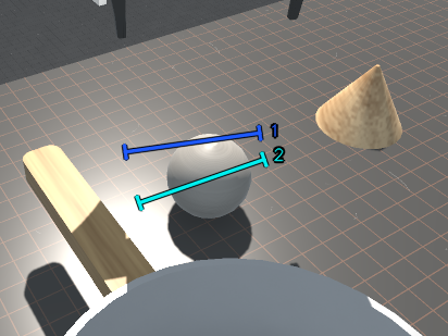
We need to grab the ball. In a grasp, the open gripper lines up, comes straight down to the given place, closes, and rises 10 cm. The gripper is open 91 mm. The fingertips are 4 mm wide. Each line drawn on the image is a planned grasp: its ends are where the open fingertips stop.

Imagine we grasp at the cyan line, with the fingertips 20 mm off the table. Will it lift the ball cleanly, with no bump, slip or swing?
Yes
